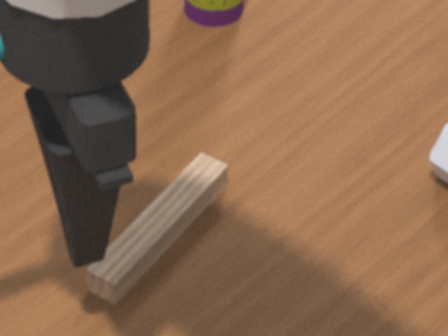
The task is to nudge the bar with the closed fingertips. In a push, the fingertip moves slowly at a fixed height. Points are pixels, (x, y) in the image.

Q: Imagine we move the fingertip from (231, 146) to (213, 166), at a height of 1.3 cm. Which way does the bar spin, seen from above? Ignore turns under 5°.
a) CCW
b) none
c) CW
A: b
